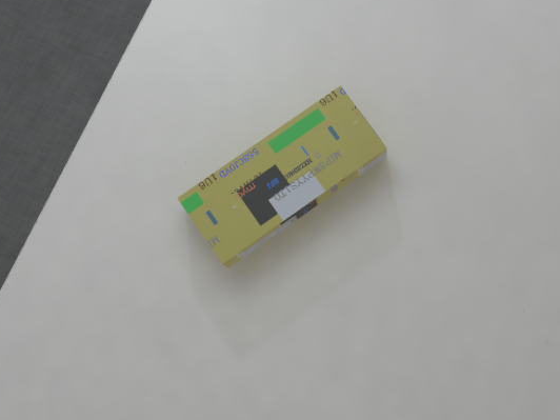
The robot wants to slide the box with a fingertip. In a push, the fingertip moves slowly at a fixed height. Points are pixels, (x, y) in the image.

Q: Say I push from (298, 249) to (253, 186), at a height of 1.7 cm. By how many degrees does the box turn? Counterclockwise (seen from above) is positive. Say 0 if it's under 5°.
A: -31
